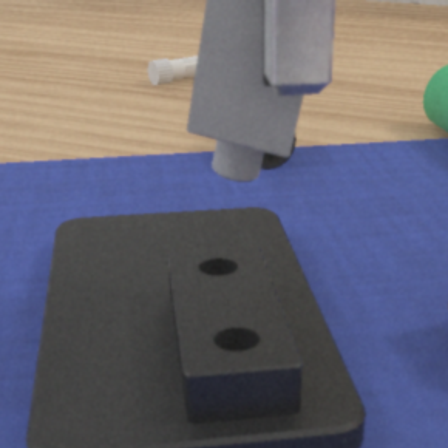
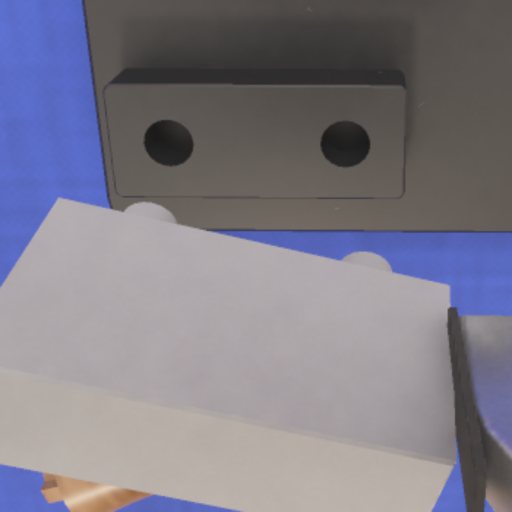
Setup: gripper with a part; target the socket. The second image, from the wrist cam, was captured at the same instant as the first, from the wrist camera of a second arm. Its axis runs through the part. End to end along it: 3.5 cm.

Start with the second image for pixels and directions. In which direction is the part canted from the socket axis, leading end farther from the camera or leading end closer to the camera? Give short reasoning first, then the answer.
Leading end at x=259, y=246
30 mm back along its center line: x=212, y=419
If it were straight, that would be at x=222, y=377
The difference has a component of 47.5 px farther from the camera
At about 7.42 px/mm, that's 47.5 / 7.42 = 6.4 mm
Its rear end leans asin(6.4 / 30) = 12° that way, so its leading end points closer to the camera
Answer: closer
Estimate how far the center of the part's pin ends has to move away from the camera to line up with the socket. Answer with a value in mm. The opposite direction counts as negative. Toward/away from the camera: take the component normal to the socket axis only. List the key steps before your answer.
The second image: leading end at x=259, y=246, socket at x=256, y=143
The first image: leading end at x=244, y=145, socket at x=226, y=300
Let g be the gap along the axis, d the offset away from the second image's camera, and s the offset to the right in the second image
s ≈ 5.4 mm
In the second image it looks 13.6 mm out along the axis: 0.38 g + 0.93 d - 0.05 s = 13.6
In the first image it looks 28.3 mm out along the axis: 0.88 g - 0.11 d + 0.46 s = 28.3
Solving: g = 29.7 mm, d = 2.8 mm
Answer: -2.8
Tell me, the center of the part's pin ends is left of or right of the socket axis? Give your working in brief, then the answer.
Leading end at x=259, y=246, socket at x=256, y=143
Gap along the axis ≈ 29.6 mm
Pushed straight in, it lands at x=281, y=168
Its miss has a component of 30.7 px right
Scale that way ≈ 5.68 px/mm
Offset = 30.7 / 5.68 = 5.4 mm
Answer: right
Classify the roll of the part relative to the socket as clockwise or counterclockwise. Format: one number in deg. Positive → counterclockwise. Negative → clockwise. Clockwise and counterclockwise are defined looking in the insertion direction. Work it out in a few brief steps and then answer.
Across its leading end, its midline runs from x=124, y=216 to x=390, y=275
Matched to the socket, that would run from x=126, y=241 to x=394, y=251
So it's rolled about 14° clockwise
Answer: -14
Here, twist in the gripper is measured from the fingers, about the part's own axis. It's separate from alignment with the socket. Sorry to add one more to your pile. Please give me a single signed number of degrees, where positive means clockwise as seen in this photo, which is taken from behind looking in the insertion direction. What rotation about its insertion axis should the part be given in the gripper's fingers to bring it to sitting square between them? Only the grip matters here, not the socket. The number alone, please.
-14
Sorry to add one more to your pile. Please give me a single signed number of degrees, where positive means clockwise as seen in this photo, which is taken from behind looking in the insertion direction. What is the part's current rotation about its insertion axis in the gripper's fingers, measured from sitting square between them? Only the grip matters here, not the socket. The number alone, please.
14
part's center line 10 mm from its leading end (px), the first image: x=255, y=89
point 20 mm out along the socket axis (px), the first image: x=223, y=205
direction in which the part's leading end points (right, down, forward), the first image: [-0.21, 0.77, 0.60]
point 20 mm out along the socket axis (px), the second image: x=239, y=189
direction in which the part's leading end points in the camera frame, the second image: [0.06, -0.55, 0.83]
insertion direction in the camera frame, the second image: [0.01, -0.37, 0.93]
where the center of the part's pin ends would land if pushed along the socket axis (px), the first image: x=246, y=289
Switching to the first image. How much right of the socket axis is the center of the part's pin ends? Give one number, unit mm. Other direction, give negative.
4.1
